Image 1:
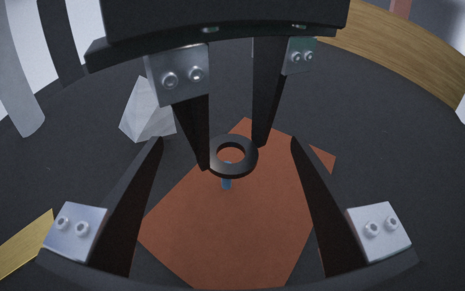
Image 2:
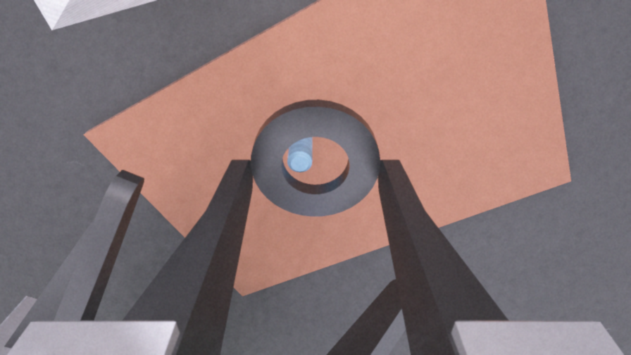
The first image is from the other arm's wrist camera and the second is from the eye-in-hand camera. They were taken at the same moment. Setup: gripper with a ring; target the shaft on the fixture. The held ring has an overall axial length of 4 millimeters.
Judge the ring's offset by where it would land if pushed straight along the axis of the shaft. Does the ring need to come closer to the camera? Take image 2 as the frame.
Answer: No.

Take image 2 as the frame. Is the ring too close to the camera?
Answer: Yes.

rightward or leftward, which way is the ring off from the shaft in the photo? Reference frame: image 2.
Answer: rightward

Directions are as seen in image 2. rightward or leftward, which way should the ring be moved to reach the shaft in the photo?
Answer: leftward
